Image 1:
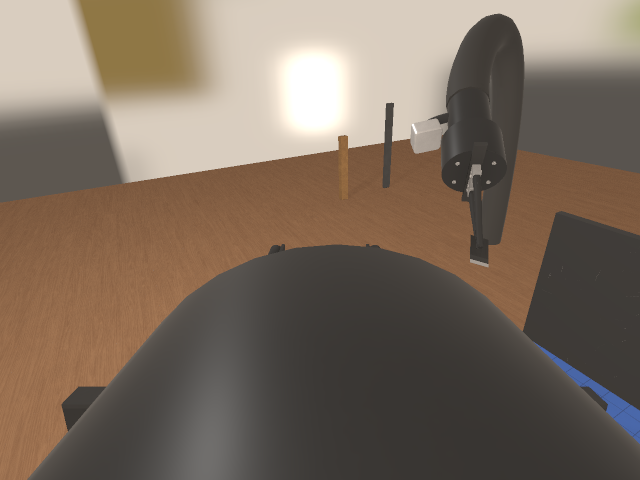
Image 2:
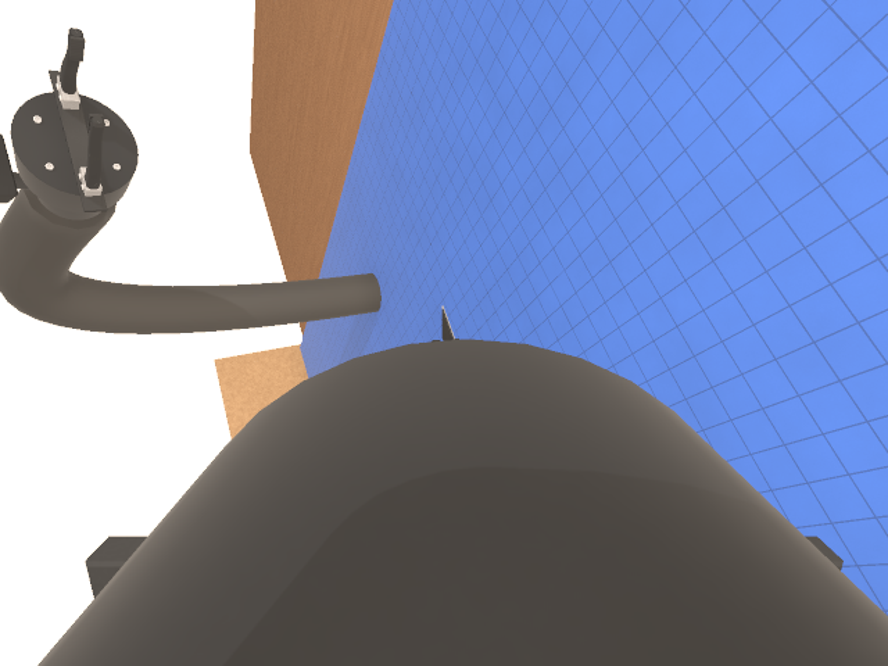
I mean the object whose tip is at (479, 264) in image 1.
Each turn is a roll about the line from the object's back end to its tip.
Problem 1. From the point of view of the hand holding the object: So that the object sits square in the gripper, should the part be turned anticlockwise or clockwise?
Clockwise

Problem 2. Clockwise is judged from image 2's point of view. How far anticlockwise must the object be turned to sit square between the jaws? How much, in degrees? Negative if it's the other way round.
-19

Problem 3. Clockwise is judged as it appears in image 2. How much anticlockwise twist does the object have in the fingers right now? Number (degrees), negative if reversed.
19
